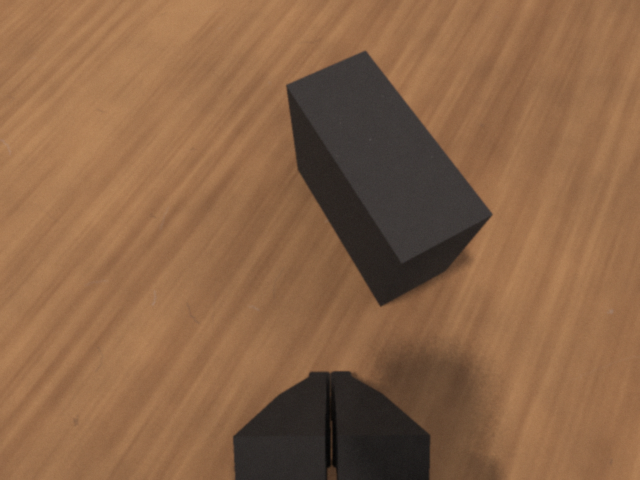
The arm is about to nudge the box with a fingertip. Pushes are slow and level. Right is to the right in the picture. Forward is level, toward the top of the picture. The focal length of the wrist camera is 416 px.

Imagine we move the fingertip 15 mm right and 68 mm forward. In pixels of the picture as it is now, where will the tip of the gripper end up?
(365, 213)

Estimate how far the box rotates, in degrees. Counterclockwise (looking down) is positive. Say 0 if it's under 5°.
24
